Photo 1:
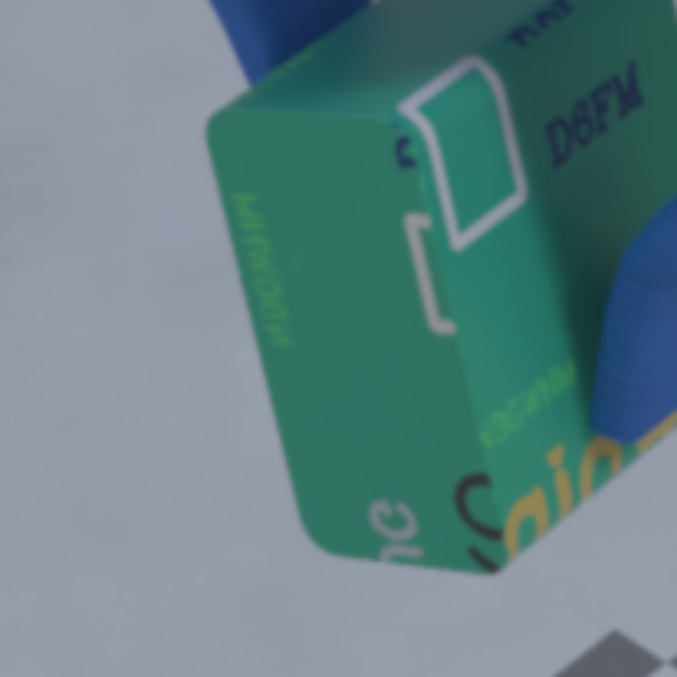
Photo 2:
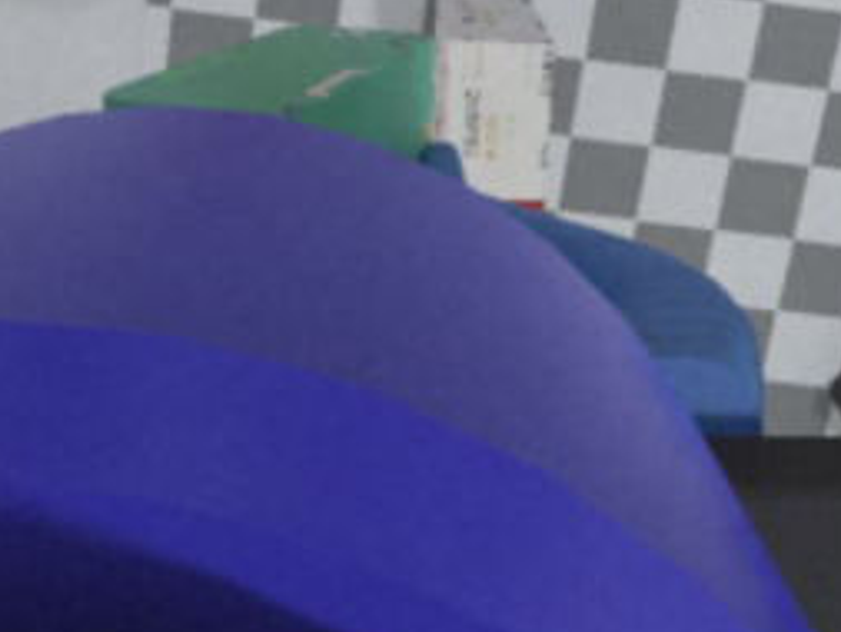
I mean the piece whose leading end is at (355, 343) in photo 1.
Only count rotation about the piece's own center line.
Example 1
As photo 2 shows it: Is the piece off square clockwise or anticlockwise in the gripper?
Clockwise

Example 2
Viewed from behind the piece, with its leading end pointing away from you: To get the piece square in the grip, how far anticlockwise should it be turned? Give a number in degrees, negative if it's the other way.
22
